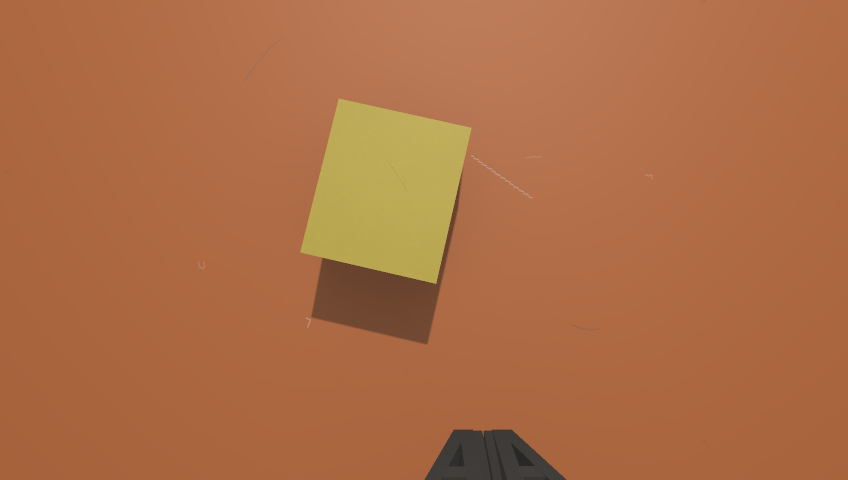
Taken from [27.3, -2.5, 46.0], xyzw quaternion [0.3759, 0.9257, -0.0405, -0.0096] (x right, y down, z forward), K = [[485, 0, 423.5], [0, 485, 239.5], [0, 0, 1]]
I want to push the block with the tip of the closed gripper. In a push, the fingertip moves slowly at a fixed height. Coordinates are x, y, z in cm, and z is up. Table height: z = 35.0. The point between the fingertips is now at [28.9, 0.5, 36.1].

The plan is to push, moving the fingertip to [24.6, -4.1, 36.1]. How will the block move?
It slides, and turns counterclockwise by about 10° (seen from above).

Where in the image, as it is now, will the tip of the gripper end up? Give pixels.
[473, 131]

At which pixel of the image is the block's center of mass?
[390, 198]
